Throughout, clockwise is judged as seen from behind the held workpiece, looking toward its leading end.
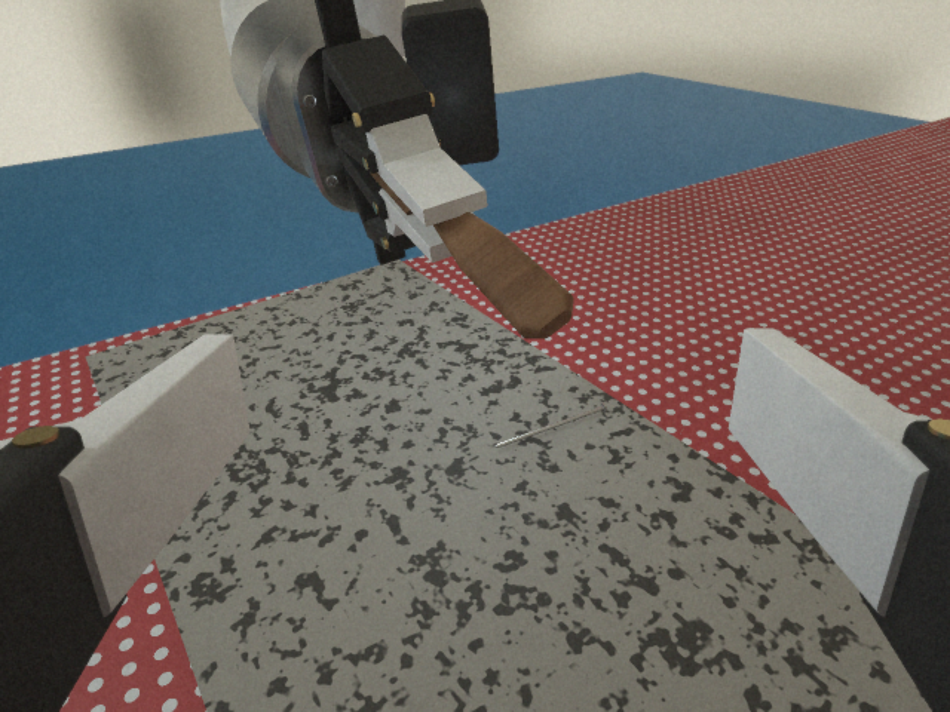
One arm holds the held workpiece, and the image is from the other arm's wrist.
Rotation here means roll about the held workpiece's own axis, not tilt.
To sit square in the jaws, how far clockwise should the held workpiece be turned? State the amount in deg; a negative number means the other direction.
-22
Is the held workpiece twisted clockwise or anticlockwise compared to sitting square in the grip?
clockwise
